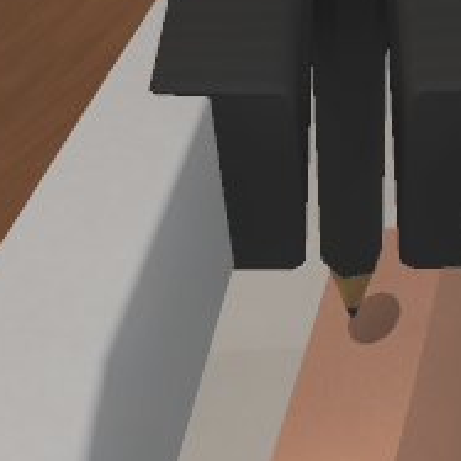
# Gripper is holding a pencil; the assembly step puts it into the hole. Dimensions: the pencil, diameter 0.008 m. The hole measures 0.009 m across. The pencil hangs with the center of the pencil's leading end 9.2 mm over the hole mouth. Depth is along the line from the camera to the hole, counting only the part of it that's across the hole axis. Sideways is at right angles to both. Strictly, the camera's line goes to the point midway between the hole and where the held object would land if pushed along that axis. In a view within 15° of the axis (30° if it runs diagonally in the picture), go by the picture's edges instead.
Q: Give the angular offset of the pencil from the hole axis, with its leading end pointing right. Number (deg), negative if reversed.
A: -24

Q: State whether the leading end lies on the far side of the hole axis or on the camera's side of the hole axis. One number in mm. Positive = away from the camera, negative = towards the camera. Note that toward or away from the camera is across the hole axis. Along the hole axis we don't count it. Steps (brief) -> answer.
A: Leading end at (352, 315), hole at (373, 318)
Gap along the axis ≈ 9.2 mm
Pushed straight in, it lands at (385, 345)
Its miss has a component of 27.9 px towards the camera
Scale that way ≈ 4.9 px/mm
Offset = 27.9 / 4.9 = 5.7 mm
=> -5.7

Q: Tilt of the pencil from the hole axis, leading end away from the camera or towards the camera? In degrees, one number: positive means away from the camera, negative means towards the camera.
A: +20
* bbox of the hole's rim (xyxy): [347, 292, 400, 343]
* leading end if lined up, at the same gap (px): (341, 287)
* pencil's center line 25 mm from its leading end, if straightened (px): (248, 215)
